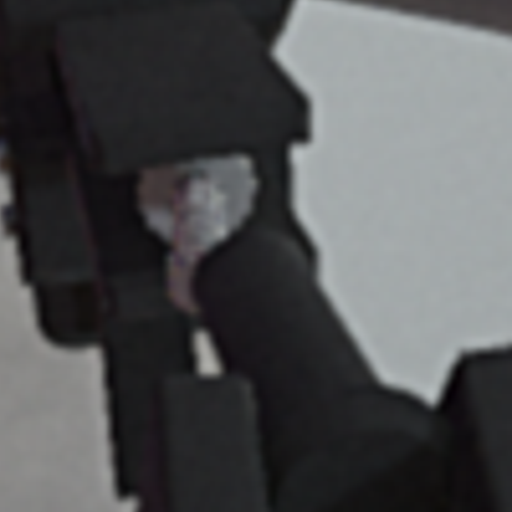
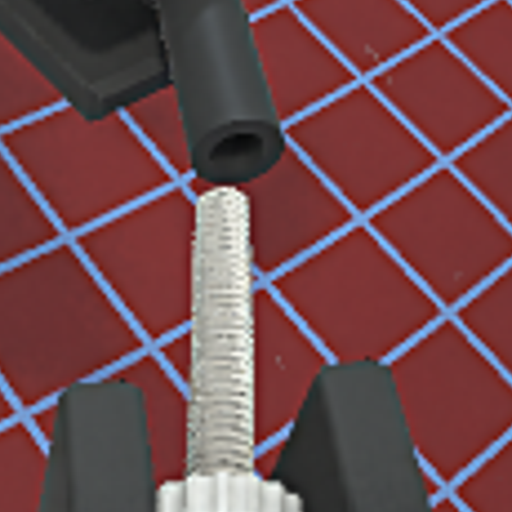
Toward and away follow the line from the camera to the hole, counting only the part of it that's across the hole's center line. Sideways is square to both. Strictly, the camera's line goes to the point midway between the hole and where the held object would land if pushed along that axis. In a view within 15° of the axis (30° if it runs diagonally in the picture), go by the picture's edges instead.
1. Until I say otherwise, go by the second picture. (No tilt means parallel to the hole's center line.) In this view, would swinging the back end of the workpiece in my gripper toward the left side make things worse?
Yes
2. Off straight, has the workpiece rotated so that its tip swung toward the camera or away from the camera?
Away from the camera
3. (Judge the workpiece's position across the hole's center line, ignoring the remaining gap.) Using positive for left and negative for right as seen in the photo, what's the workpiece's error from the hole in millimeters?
+2.0 mm
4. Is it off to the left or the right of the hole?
left
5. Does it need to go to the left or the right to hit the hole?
right
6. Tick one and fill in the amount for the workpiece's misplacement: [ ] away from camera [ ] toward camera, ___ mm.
Away from camera, 1.9 mm
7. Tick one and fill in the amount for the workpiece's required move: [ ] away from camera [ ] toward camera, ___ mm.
Toward camera, 1.9 mm
